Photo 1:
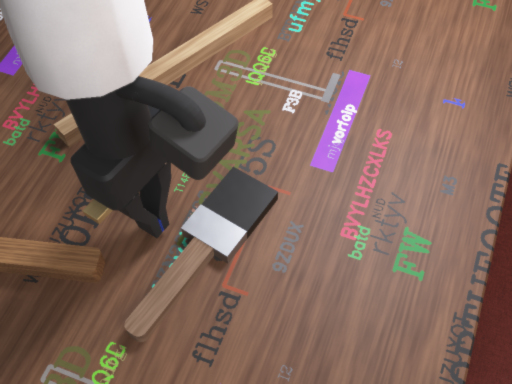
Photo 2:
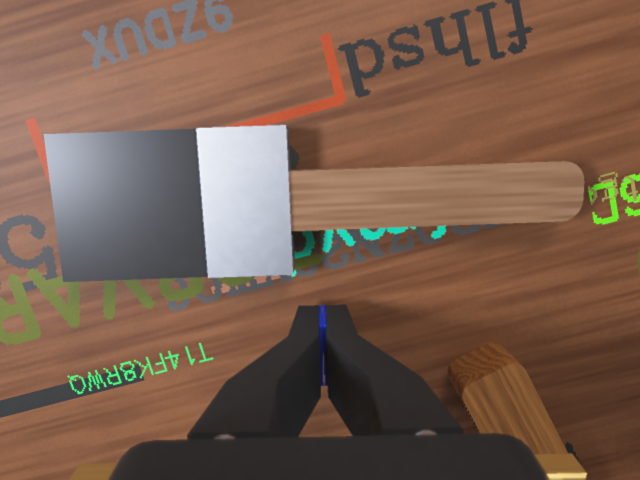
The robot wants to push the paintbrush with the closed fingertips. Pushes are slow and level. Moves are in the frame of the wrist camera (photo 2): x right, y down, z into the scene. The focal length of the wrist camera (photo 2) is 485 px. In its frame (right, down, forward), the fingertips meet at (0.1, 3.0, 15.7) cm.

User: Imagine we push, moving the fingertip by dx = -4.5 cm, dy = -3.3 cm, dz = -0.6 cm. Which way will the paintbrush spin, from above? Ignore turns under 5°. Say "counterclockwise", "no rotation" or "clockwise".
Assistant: clockwise

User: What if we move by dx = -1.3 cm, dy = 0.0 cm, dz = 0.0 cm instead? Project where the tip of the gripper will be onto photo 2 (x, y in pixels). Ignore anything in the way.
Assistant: (284, 333)

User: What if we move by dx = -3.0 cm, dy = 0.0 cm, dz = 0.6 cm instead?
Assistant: (232, 329)

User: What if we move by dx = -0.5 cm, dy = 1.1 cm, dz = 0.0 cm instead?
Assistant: (307, 366)
